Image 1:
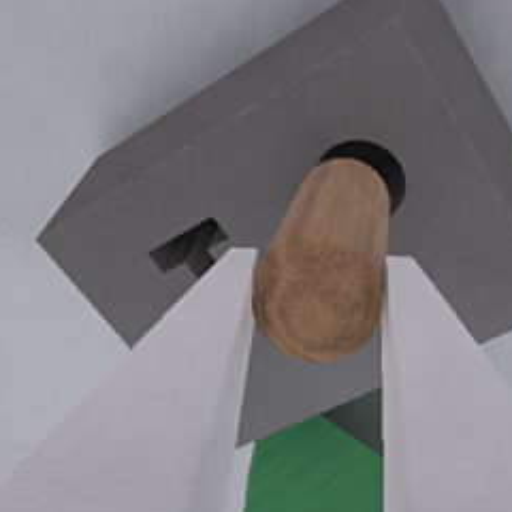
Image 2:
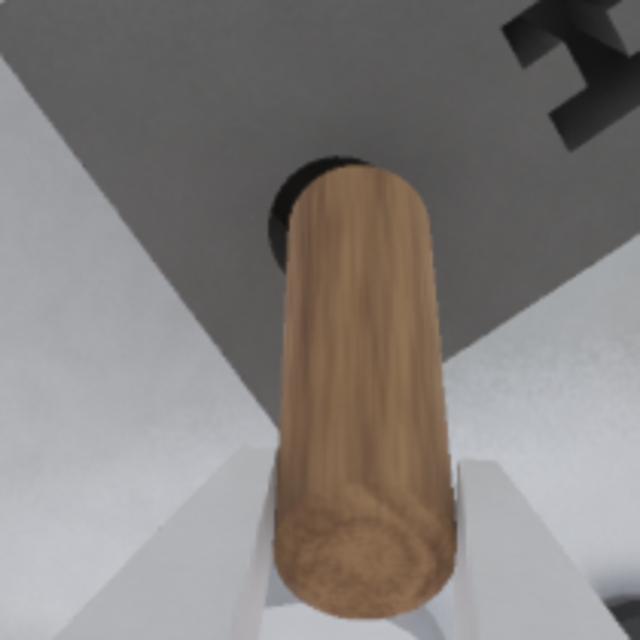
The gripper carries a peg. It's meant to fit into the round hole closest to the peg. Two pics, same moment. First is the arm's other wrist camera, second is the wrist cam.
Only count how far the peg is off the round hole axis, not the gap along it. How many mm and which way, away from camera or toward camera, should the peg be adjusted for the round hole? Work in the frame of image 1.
1.6 mm toward the camera.

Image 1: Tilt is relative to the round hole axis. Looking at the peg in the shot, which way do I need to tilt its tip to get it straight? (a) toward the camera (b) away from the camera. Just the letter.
a

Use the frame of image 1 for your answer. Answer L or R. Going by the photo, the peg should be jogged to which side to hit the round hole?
R

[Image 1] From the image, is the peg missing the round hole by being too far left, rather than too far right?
Yes
